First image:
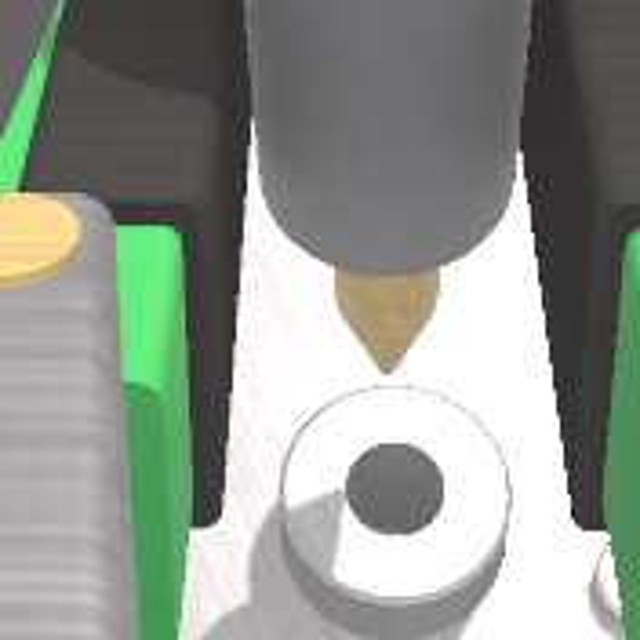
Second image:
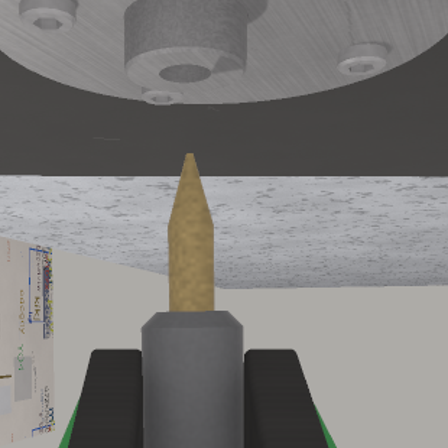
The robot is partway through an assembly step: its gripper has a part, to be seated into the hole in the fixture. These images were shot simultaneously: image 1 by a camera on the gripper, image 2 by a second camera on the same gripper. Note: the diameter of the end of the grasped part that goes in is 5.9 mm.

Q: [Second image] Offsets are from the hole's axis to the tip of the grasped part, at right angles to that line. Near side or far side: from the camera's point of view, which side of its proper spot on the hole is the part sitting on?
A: Far side

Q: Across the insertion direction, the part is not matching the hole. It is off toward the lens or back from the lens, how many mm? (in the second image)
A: Back from the lens, 3.9 mm.

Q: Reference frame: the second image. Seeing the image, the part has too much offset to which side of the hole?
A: The right
